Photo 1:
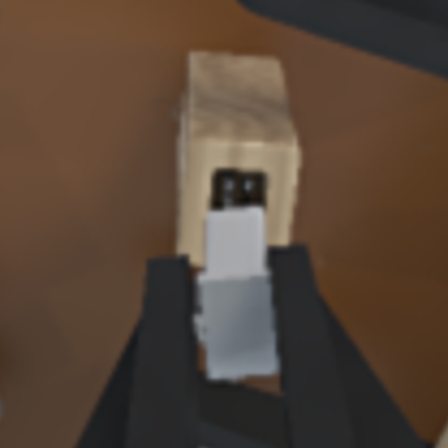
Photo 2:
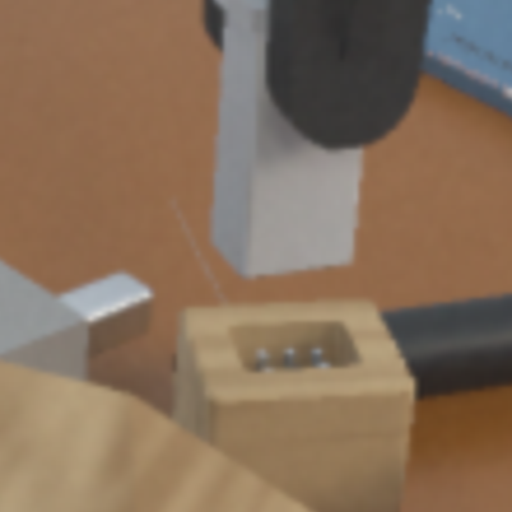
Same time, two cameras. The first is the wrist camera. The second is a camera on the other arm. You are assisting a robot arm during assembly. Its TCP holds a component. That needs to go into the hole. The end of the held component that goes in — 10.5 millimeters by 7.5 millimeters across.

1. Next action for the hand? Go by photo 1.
Roll the component 11.0 degrees clockwise, as seen from its back end. Move the component 1.9 mm closer to the camera. Then slide it straight in.
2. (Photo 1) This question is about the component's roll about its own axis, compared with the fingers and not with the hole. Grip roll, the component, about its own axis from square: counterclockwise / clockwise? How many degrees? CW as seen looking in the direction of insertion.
0.0 degrees
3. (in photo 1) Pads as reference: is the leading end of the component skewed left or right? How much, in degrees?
1.5 degrees right
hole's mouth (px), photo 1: (237, 206)
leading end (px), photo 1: (237, 246)
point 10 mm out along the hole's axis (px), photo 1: (239, 234)
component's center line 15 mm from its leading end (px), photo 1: (238, 293)
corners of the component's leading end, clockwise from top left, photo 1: (205, 210), (263, 205), (270, 281), (212, 286)
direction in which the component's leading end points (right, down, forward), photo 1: [0.00, -0.20, 0.98]
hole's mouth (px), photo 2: (294, 345)
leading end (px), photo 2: (280, 253)
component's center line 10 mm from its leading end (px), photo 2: (289, 146)
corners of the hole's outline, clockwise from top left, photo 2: (226, 325), (342, 319), (364, 365), (243, 372)
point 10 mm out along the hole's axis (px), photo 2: (303, 244)
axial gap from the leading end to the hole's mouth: 9.3 mm
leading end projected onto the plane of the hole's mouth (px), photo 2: (273, 346)
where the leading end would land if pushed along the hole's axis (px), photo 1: (235, 220)
